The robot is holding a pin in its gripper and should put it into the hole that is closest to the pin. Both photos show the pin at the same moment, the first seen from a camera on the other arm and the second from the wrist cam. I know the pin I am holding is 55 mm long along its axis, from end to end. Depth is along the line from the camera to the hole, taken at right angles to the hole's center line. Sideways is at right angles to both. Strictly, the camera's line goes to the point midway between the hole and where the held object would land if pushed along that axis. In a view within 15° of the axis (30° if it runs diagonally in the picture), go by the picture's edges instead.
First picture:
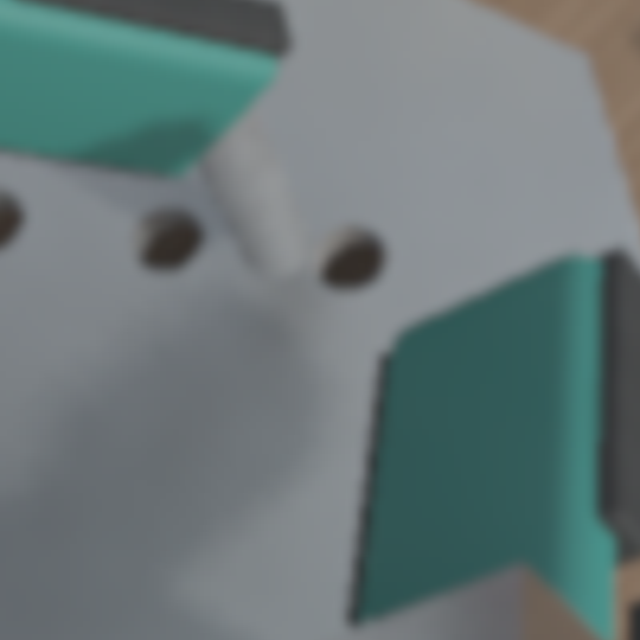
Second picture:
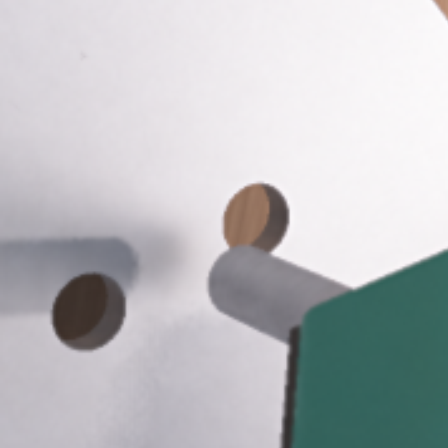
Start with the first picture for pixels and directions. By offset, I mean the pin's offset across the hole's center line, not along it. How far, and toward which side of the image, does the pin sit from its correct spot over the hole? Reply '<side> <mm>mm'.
left 6.4mm
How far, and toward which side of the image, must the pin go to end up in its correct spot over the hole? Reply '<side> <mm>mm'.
right 6.4mm
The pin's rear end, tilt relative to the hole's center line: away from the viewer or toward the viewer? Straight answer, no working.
Away
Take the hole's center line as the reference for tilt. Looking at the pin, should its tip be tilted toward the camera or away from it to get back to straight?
away
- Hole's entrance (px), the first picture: (349, 258)
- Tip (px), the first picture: (276, 247)
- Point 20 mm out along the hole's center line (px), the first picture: (311, 163)
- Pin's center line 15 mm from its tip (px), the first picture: (240, 168)
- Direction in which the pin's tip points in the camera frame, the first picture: [0.07, 0.41, 0.91]
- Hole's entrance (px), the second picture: (256, 221)
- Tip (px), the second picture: (240, 281)
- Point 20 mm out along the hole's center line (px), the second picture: (366, 267)
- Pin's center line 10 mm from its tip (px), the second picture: (290, 303)
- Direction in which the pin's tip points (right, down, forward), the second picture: [-0.56, -0.23, 0.79]
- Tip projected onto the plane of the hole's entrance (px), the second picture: (212, 268)
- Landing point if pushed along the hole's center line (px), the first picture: (288, 271)
